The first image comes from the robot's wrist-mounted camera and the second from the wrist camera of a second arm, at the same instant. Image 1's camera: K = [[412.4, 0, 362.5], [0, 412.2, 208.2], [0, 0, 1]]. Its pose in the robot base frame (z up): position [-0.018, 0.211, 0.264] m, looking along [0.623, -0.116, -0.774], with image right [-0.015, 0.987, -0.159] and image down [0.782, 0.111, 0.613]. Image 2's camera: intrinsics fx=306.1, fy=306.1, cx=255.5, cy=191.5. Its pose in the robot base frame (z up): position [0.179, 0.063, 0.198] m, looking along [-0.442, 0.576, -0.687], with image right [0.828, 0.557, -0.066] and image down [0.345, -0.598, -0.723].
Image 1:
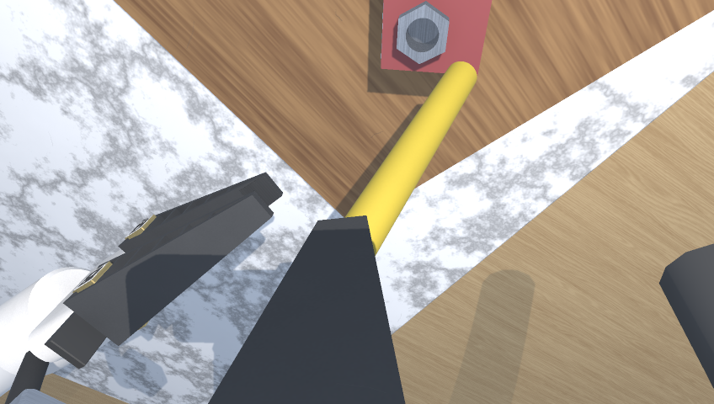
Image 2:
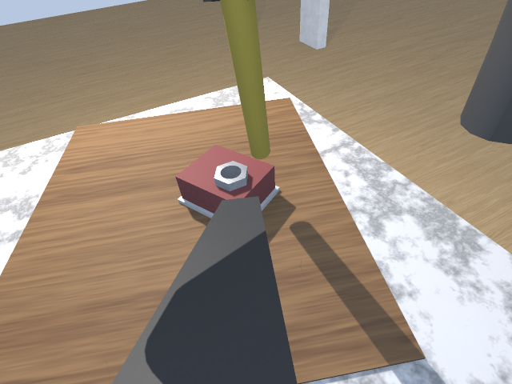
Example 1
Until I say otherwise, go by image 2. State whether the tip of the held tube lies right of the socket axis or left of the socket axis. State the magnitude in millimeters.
right, 26.0 mm
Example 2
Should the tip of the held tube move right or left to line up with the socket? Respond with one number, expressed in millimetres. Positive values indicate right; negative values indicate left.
-26.0
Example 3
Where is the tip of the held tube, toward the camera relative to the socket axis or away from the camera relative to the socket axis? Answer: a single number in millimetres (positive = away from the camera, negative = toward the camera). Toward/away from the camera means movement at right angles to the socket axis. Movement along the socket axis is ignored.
7.5
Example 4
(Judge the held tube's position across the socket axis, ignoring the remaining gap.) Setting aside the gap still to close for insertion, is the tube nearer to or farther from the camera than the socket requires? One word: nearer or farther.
farther
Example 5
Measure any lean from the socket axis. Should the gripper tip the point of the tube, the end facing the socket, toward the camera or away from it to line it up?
Toward the camera
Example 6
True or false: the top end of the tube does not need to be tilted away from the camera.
False
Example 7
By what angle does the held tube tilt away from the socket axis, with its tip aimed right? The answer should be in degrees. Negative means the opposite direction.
4
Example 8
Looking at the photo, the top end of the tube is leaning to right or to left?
left
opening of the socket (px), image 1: (422, 35)
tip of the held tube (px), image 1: (461, 76)
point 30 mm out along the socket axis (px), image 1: (419, 54)
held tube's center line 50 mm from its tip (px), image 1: (427, 129)
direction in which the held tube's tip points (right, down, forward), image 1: [0.44, -0.67, 0.60]
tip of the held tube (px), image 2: (260, 150)
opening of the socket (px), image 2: (230, 172)
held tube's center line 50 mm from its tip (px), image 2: (254, 108)
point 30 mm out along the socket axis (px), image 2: (226, 141)
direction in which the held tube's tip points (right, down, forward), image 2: [0.10, 0.45, 0.89]
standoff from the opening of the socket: 12.3 mm
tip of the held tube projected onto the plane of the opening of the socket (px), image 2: (261, 162)
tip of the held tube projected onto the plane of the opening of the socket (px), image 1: (460, 67)
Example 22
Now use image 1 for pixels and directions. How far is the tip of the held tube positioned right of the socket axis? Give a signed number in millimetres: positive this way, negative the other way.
20.7
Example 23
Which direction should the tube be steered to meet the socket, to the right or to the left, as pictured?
It should be steered to the left.
